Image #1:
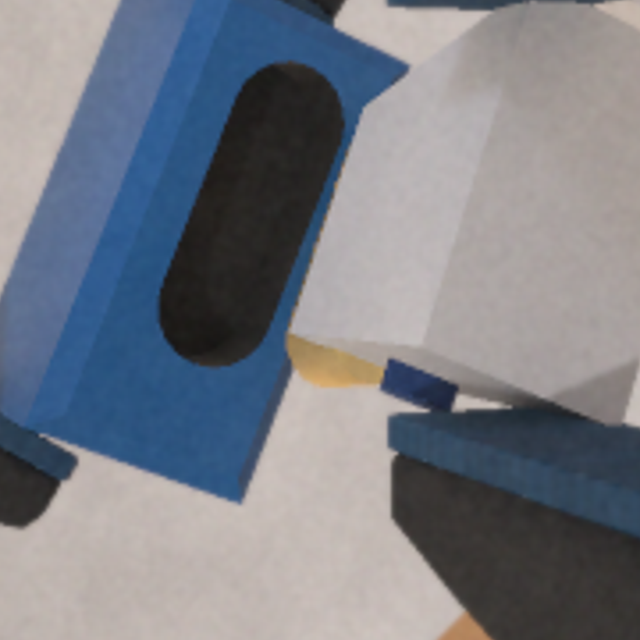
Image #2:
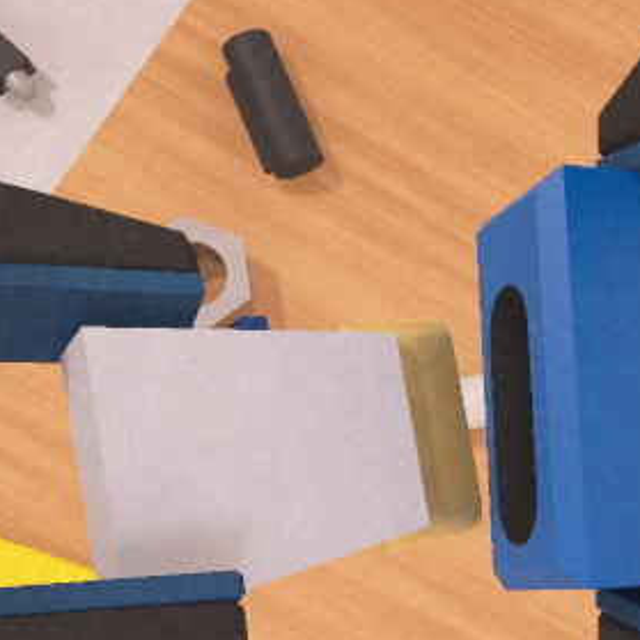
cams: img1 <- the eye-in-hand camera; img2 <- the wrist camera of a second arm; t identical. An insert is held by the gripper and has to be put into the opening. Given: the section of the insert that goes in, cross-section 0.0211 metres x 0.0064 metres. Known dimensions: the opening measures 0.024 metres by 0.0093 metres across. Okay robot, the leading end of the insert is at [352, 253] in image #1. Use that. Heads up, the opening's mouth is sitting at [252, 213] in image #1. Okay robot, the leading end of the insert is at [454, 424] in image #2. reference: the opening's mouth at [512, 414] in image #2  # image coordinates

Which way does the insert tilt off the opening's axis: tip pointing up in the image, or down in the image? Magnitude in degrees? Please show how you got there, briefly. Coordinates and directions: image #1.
Tip at [352, 253]
30 mm back along its center line: [558, 207]
If it were straight, that would be at [562, 289]
The difference has a component of 80.3 px up in the image
At about 16.62 px/mm, that's 80.3 / 16.62 = 4.8 mm
Its tail end leans asin(4.8 / 30) = 9° that way, so its tip points down in the image
Answer: down, 9°

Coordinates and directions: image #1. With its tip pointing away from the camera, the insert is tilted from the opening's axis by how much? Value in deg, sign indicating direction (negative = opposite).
+2

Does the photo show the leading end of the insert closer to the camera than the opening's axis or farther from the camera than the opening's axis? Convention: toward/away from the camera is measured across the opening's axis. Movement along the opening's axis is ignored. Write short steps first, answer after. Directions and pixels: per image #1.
Image #1: tip at [352, 253], opening at [252, 213]
Image #2: tip at [454, 424], opening at [512, 414]
Let g be the gap along the axis, d the offset away from image #1's camera, and s the offset downward in image #1
s ≈ 1.7 mm
In image #1 it looks 7.8 mm out along the axis: 0.37 g + 0.93 d - 0.02 s = 7.8
In image #2 it looks 5.5 mm out along the axis: 0.92 g + 0.36 d + 0.14 s = 5.5
Solving: g = 2.9 mm, d = 7.3 mm
Answer: farther

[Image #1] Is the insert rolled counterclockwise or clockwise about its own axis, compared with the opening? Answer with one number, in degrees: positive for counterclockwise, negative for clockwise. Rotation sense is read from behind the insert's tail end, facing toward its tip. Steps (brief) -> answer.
Across its tip, its midline runs from [311, 377] to [391, 133]
Matched to the opening, that would run from [313, 377] to [390, 133]
So it's rolled about 1° clockwise
Answer: -1

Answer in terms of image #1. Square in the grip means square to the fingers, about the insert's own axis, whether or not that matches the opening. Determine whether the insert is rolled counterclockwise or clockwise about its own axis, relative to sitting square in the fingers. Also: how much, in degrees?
clockwise, 23°

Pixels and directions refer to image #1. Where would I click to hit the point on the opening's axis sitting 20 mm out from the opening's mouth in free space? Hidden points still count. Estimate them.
[367, 230]

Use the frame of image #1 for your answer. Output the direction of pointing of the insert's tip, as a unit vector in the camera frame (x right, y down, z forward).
[-0.41, 0.11, 0.90]

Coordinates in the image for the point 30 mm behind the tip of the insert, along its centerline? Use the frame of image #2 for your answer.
[123, 479]

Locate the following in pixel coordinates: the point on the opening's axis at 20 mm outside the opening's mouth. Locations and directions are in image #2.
[290, 415]

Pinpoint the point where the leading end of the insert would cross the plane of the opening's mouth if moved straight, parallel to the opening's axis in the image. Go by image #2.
[482, 424]

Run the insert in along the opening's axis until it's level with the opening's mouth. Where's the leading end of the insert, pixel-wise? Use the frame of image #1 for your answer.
[336, 250]
